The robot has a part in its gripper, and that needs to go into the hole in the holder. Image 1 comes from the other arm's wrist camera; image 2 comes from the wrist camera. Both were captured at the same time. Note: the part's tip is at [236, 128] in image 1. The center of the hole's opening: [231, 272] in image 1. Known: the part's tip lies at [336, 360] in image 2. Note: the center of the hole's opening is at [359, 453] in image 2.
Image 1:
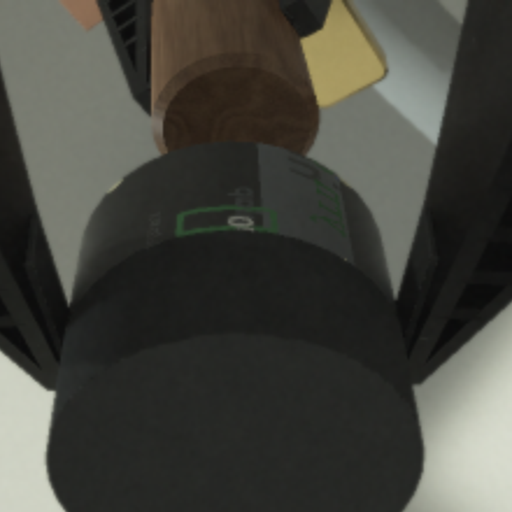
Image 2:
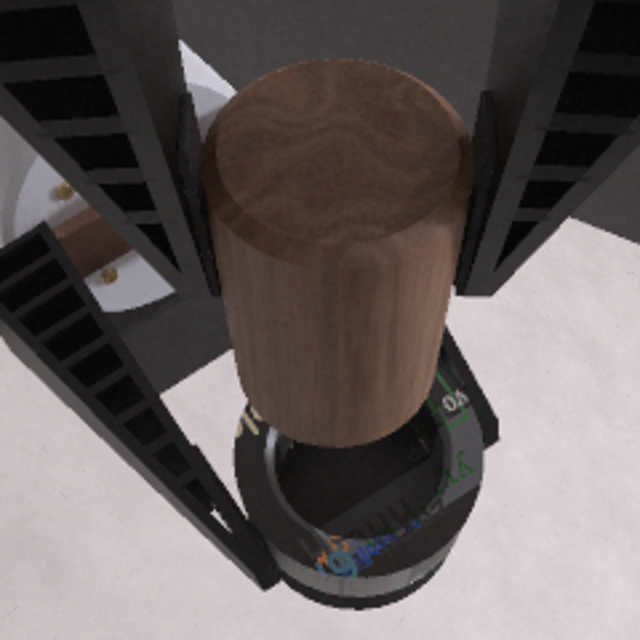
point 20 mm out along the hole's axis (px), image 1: [230, 203]
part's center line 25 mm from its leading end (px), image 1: [228, 66]
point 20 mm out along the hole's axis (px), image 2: [361, 420]
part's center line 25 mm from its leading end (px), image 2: [336, 278]
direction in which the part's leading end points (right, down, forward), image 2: [-0.01, 0.30, 0.95]
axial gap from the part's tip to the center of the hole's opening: 37.3 mm
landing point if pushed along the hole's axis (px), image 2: [336, 433]
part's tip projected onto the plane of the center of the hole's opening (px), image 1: [240, 243]

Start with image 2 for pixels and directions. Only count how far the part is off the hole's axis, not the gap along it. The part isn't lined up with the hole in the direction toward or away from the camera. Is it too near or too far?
Too far

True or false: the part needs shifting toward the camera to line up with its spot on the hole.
True

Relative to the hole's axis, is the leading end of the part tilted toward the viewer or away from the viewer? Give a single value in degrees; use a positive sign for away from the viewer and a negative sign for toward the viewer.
-5

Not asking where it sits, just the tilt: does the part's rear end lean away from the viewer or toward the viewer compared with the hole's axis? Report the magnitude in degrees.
5 degrees away

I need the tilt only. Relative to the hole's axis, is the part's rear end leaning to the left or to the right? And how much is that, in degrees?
0 degrees

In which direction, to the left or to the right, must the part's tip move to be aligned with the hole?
right
